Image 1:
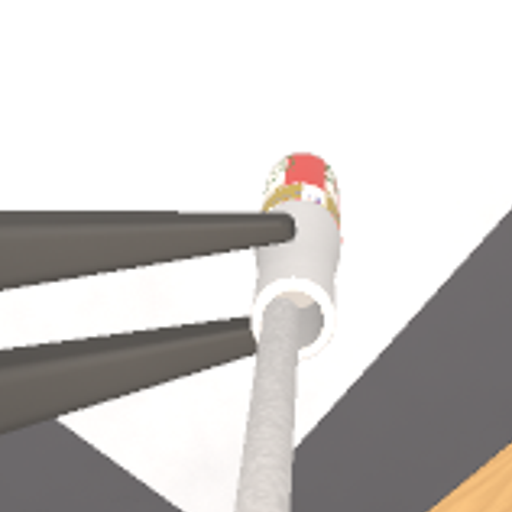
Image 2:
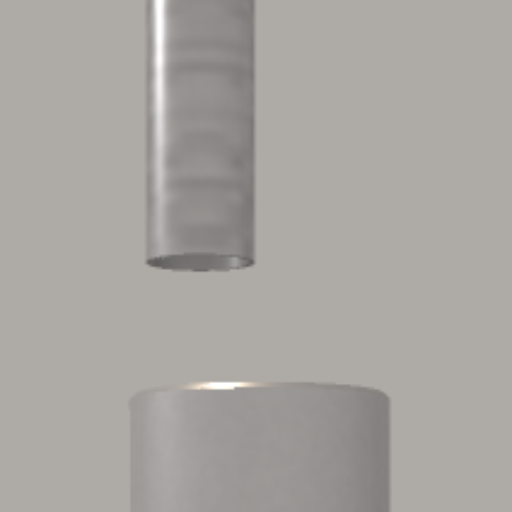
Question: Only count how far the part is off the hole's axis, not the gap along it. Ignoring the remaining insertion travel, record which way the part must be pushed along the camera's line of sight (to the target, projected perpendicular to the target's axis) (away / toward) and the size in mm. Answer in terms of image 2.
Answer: Away, 1.5 mm

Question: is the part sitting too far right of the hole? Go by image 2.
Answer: no
